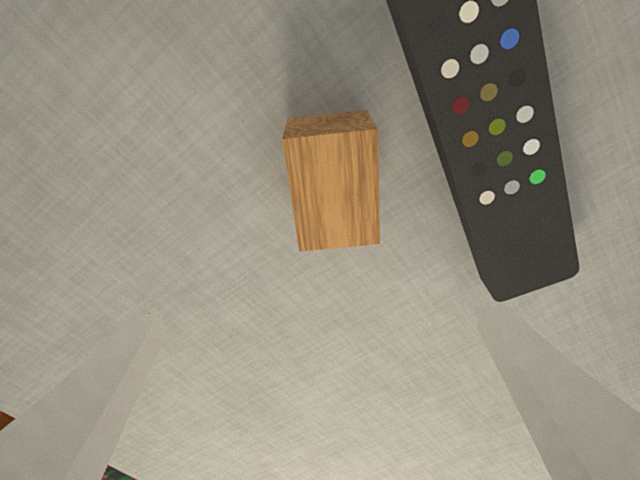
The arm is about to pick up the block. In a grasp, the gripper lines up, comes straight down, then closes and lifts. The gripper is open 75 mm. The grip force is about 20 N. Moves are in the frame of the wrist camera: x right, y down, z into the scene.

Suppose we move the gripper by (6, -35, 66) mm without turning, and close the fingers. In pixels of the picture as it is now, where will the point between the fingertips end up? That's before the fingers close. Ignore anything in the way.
(335, 200)

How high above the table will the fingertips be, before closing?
43 mm

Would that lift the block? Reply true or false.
false
